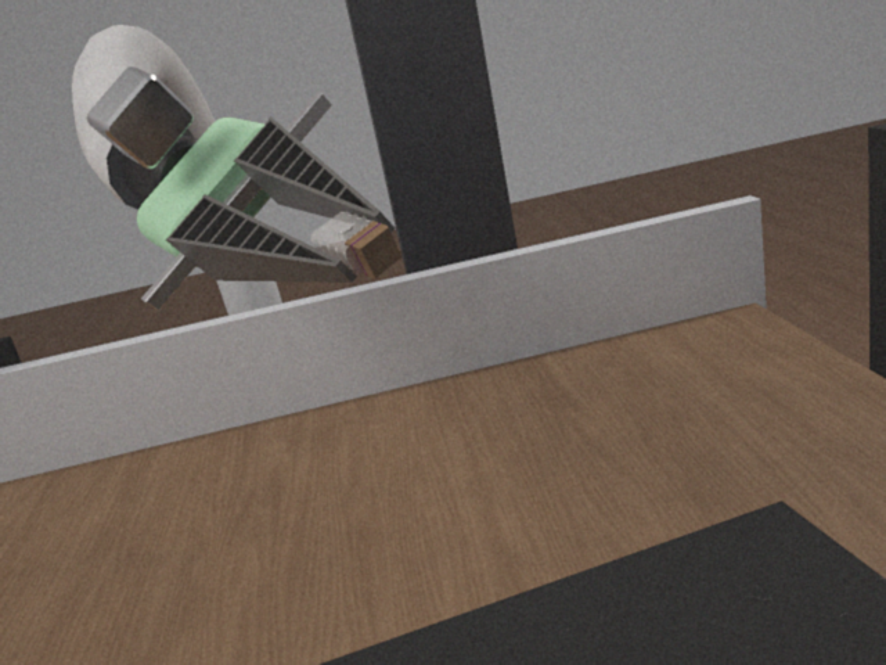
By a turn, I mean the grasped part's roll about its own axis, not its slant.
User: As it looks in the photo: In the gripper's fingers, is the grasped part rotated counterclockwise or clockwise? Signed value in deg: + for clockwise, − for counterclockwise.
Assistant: +16
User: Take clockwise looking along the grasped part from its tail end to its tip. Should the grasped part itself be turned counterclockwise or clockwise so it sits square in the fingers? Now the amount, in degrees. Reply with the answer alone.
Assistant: Clockwise, 16 degrees
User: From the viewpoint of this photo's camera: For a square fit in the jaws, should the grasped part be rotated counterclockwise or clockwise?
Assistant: Counterclockwise
